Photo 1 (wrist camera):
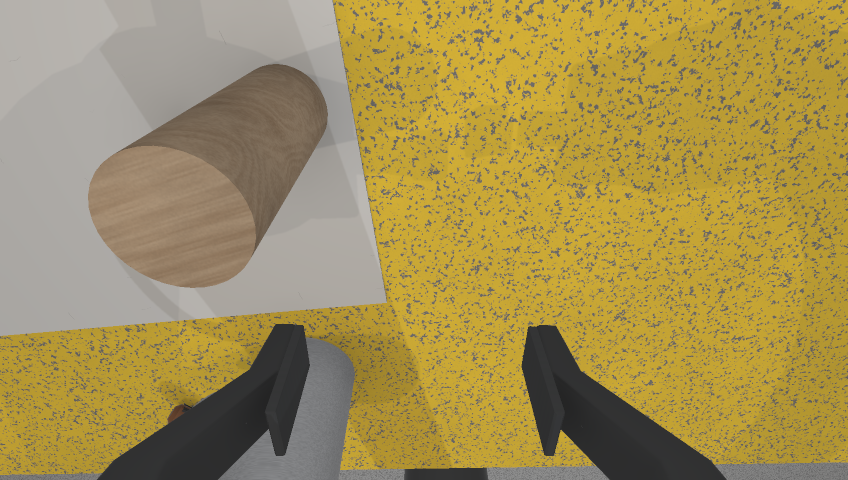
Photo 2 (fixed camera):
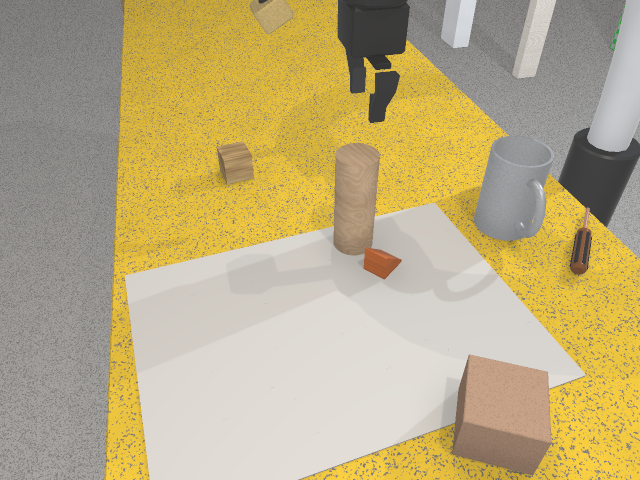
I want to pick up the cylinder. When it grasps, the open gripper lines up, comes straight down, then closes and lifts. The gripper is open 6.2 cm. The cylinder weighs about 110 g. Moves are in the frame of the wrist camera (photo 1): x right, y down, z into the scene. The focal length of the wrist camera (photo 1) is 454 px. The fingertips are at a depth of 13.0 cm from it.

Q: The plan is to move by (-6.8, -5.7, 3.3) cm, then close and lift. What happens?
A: It's held firmly, and lifts cleanly.

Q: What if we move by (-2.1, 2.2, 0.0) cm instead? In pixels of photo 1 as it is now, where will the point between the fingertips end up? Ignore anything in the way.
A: (344, 421)

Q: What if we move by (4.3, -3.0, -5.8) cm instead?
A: (684, 242)

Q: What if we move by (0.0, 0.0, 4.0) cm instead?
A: (418, 320)

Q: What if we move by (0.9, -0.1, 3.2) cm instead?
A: (443, 323)

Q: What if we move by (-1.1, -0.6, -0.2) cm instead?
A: (376, 326)

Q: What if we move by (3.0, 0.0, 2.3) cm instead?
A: (506, 329)

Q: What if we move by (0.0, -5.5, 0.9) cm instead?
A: (416, 160)

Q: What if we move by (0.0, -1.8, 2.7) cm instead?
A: (417, 275)
